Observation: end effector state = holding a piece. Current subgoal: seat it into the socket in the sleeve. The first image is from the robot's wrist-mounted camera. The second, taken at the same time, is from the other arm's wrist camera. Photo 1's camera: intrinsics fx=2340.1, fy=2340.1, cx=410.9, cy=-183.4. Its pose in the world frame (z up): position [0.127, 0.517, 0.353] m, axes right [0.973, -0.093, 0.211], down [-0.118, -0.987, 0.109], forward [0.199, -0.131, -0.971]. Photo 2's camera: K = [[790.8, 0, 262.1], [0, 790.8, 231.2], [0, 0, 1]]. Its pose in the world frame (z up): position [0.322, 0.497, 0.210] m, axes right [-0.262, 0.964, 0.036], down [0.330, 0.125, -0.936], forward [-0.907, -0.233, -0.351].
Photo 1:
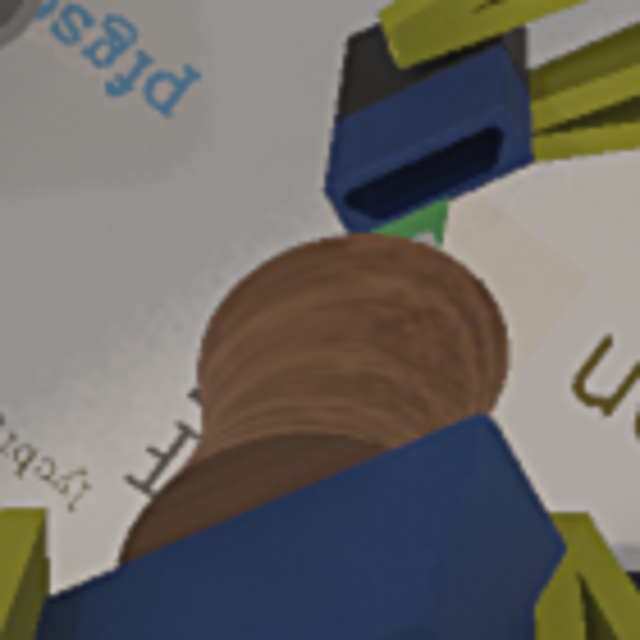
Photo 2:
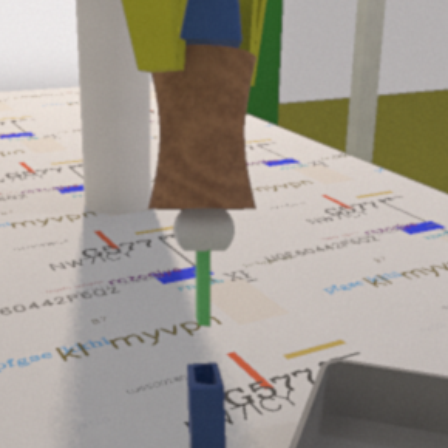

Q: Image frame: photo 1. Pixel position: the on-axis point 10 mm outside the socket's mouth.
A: (426, 217)
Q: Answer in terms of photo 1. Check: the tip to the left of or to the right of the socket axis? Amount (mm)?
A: Left, 4.1 mm
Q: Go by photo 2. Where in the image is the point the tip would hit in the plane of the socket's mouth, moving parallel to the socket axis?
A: (204, 368)
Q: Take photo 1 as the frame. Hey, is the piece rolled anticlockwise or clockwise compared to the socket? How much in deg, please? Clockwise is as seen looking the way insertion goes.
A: Anticlockwise, 1°
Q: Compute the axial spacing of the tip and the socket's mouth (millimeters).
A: 10.9 mm
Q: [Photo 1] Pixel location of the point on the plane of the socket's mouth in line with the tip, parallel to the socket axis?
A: (387, 193)
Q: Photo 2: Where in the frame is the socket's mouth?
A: (204, 374)
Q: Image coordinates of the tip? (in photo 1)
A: (383, 238)
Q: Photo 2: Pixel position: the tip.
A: (202, 322)
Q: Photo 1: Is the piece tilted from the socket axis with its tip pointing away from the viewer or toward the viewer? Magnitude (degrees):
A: 0°
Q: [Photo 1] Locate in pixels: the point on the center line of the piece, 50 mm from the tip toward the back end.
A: (315, 507)
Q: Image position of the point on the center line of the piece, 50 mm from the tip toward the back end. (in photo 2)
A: (202, 105)
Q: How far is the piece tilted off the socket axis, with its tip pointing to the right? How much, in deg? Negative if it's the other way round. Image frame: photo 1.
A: 4
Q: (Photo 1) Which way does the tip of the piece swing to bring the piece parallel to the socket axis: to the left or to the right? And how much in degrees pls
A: Left, 4°
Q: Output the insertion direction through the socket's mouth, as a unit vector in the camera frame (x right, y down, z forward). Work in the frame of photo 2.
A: [0.02, 1.00, 0.08]
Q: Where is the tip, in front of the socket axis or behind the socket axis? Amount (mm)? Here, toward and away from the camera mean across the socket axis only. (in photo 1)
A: Behind, 2.3 mm
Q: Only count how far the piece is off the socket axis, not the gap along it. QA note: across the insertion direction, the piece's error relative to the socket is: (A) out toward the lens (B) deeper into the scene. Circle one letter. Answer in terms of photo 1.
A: B
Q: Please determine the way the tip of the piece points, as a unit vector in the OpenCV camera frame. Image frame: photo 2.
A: [0.00, 1.00, 0.01]
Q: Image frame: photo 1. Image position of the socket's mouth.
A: (428, 177)
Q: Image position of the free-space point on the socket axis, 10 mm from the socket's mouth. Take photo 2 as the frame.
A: (203, 330)
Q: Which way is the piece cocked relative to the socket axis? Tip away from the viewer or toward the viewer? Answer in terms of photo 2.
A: Toward
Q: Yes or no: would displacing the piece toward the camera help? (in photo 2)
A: Yes
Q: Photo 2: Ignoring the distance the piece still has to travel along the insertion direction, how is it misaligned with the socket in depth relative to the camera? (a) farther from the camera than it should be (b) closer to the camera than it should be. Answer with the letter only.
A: a
